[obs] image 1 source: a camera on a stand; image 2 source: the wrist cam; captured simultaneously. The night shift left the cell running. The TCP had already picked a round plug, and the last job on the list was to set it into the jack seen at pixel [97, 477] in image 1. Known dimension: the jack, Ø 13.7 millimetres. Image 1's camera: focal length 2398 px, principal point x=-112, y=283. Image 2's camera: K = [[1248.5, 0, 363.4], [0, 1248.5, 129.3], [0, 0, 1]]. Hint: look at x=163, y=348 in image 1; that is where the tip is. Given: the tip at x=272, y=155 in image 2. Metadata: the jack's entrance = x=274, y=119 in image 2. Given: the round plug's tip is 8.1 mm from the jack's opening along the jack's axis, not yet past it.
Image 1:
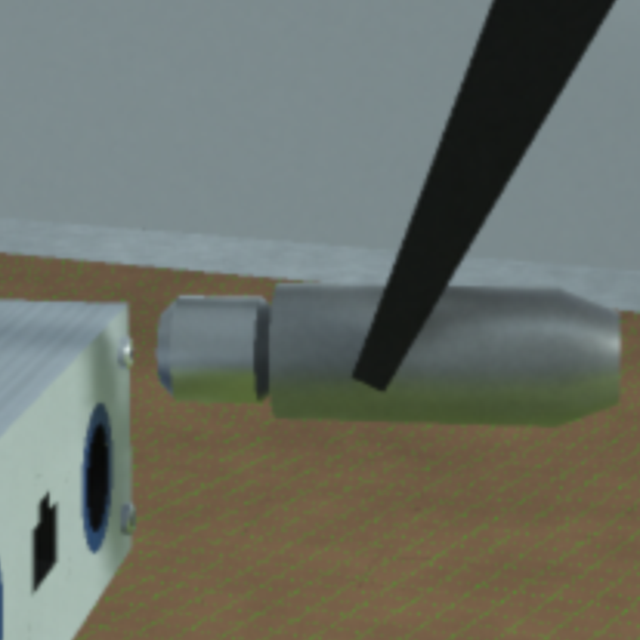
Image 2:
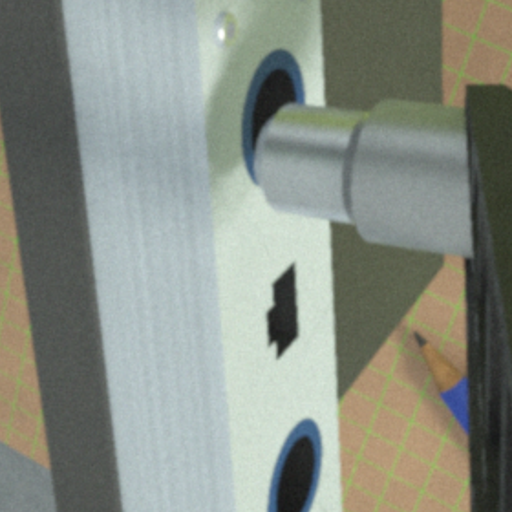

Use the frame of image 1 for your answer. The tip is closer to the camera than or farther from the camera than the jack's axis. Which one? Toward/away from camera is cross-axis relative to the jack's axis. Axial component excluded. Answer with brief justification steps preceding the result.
Image 1: tip at x=163, y=348, jack at x=97, y=477
Image 2: tip at x=272, y=155, jack at x=274, y=119
Let g be the gap along the axis, d the offset away from image 1's camera, and s the offset downward in image 1
s ≈ -16.4 mm
In image 1 it looks 7.4 mm out along the axis: 0.98 g + 0.2 d + 0.01 s = 7.4
In image 2 it looks 4.4 mm across the axis (down is positive): -0.99 d - 0.15 s = 4.4
Solving: g = 8.1 mm, d = -2.0 mm
=> Closer
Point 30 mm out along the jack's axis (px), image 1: x=340, y=489
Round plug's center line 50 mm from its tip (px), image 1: x=585, y=357
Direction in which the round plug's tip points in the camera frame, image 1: [-0.96, -0.01, 0.28]
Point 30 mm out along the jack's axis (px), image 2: x=489, y=146
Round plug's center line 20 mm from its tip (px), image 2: x=429, y=177
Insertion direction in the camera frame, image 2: [-0.92, -0.12, 0.37]
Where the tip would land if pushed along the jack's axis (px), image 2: x=213, y=147
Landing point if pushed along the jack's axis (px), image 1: x=98, y=346
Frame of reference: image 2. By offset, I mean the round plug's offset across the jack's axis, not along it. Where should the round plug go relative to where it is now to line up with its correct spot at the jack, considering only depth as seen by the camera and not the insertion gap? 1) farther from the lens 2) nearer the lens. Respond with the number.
1
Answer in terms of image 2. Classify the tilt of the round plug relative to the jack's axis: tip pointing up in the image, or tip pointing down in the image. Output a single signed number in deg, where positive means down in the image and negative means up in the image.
0
